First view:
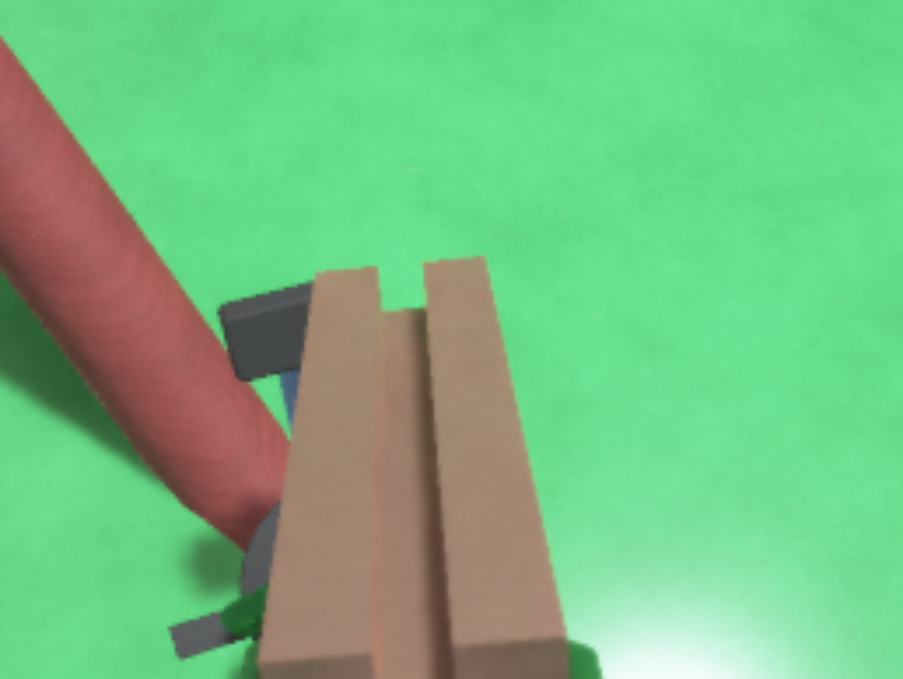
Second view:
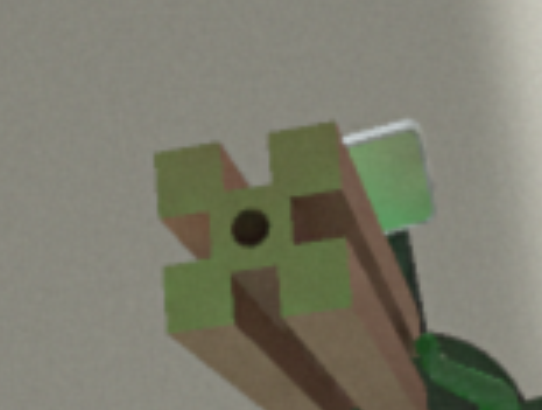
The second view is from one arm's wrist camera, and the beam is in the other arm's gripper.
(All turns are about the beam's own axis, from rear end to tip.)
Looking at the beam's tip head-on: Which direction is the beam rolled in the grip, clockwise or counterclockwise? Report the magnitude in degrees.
7 degrees clockwise
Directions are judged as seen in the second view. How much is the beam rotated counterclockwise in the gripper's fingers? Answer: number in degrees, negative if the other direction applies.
-7
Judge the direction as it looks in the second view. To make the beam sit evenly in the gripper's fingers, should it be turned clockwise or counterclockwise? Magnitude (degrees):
7 degrees counterclockwise
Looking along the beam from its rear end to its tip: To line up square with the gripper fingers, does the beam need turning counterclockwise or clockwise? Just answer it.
Clockwise
